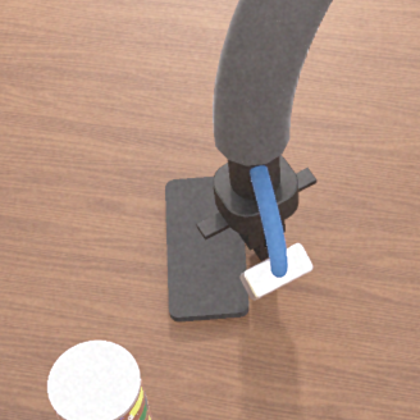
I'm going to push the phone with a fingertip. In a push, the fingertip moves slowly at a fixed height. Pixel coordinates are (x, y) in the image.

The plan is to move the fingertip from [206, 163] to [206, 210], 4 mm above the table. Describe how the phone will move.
It slides along with almost no turn.

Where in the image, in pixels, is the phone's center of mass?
[206, 246]

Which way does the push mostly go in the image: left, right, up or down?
down
